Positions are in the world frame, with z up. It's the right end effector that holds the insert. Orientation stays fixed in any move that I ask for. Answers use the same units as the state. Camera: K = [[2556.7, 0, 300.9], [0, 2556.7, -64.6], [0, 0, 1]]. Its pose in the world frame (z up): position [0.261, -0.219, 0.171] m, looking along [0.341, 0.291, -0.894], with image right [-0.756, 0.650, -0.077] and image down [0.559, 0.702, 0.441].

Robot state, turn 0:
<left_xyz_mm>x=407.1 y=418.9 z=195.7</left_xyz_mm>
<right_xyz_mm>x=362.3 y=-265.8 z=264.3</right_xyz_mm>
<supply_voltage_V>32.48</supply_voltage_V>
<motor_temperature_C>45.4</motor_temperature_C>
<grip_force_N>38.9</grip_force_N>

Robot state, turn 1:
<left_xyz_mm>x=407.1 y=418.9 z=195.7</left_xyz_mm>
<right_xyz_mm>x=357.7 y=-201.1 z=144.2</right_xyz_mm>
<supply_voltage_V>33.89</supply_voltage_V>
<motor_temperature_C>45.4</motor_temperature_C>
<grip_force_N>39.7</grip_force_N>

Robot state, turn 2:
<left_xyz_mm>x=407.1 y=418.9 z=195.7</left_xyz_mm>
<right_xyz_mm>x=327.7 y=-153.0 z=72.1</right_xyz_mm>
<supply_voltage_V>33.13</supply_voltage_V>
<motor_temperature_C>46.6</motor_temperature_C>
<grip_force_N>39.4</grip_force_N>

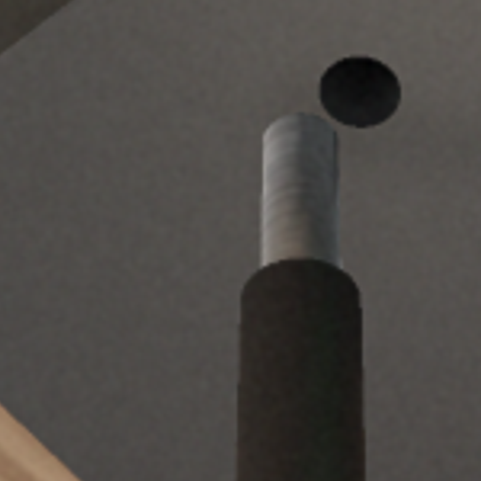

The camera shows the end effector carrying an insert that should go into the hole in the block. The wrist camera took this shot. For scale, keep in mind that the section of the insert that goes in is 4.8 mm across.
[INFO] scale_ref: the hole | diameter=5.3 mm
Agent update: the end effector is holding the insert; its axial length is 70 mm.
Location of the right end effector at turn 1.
x=357.7 y=-201.1 z=144.2
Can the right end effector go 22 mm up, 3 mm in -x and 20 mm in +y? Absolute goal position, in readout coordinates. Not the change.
x=324.7 y=-133.0 z=94.1
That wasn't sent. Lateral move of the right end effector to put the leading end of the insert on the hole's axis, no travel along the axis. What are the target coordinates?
x=323.2 y=-152.6 z=72.1
